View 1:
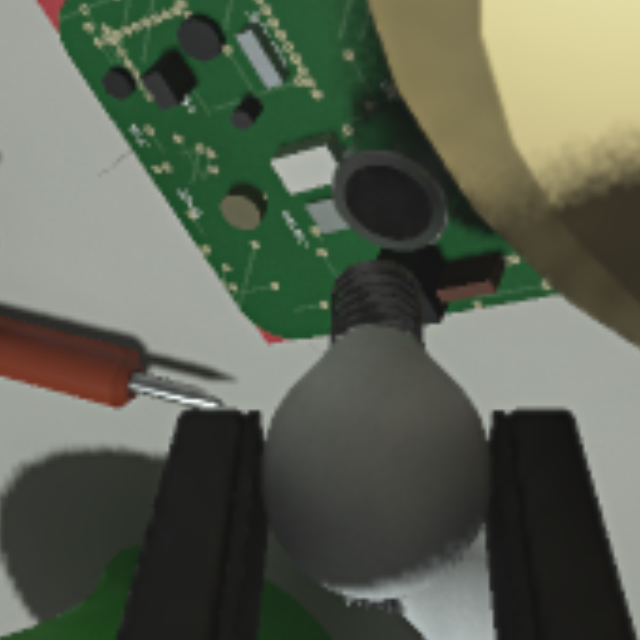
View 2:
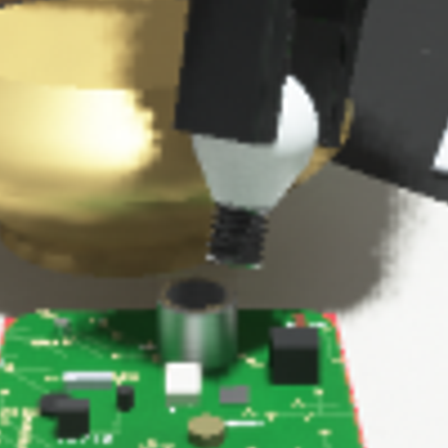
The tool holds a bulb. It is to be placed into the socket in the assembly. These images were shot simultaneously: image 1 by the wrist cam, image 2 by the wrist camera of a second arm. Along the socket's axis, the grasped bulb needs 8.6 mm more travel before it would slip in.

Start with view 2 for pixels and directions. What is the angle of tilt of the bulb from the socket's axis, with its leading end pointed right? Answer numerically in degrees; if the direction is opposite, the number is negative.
-8
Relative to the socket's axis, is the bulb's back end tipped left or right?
right
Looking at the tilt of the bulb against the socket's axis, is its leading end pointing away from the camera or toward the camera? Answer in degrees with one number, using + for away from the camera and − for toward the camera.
-18
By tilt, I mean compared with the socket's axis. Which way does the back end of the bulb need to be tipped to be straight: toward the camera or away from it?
The back end needs to be tipped toward the camera.
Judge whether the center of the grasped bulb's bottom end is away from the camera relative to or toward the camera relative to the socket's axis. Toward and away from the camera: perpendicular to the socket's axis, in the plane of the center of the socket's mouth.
toward
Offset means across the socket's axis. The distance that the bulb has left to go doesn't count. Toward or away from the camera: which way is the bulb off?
Toward the camera
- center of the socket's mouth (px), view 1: (387,203)
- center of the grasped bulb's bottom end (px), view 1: (376,290)
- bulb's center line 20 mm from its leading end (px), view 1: (376,415)
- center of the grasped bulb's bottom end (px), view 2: (233,262)
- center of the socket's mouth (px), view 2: (197,294)
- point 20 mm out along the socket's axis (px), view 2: (197,205)
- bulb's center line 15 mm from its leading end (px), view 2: (245,188)
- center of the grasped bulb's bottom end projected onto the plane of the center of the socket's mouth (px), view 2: (232,299)
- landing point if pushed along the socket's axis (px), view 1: (397,248)
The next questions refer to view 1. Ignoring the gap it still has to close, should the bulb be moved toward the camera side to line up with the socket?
Yes
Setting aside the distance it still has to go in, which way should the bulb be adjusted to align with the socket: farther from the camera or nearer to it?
Nearer
